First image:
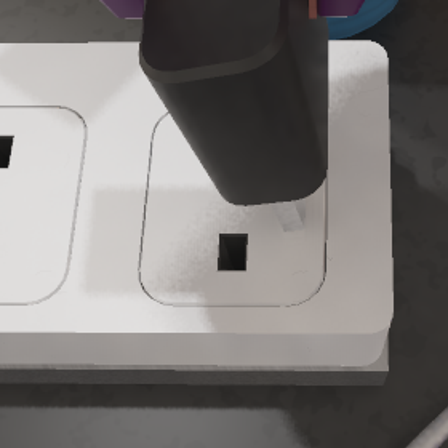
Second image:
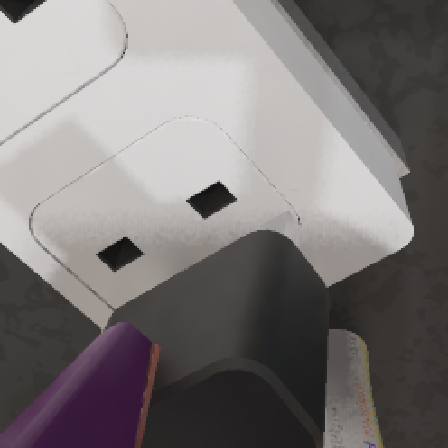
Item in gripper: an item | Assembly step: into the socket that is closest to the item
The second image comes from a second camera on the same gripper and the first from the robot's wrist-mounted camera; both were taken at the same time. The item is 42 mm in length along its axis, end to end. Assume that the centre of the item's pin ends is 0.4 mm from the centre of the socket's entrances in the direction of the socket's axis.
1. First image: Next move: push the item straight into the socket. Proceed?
No. Swing the item's back end 10 degrees to the right, pivoting on its leading end. Shift the item 12.8 mm to the left and 4.8 mm toward the viewer. Then slide it straight in.
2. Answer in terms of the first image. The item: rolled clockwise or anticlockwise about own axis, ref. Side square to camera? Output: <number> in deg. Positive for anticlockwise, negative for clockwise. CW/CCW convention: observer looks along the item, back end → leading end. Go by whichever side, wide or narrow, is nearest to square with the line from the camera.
-19
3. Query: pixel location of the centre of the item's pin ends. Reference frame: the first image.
(296, 166)
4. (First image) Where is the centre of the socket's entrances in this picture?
(235, 200)
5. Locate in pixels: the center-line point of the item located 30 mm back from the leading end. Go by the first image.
(247, 33)
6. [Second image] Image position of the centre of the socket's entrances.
(164, 227)
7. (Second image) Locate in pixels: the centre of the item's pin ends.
(233, 251)
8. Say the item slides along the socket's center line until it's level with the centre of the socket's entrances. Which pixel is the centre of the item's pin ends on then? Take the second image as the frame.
(233, 249)
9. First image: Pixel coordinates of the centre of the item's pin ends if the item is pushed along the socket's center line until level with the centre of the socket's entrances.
(296, 168)
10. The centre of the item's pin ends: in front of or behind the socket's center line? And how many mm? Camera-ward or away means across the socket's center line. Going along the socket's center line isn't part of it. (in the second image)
Behind, 3.0 mm
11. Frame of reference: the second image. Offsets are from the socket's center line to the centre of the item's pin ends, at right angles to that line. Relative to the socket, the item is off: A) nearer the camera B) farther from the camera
B
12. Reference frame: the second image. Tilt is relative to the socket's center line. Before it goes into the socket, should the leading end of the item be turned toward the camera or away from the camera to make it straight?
toward
